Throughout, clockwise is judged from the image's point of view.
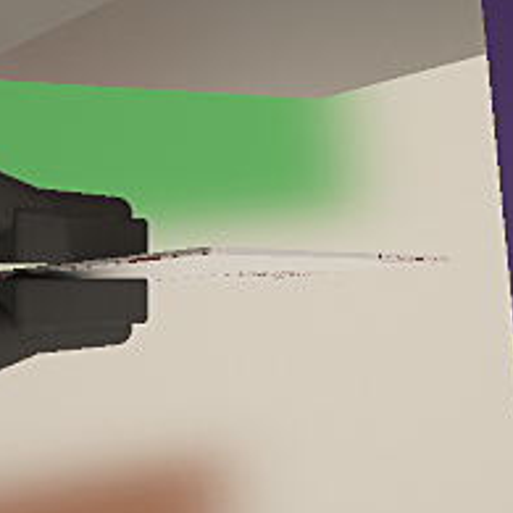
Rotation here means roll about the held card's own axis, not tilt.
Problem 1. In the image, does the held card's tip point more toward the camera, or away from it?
away
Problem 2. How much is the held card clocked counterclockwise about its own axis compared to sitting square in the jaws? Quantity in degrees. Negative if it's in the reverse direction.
5
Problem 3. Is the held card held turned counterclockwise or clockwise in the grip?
counterclockwise
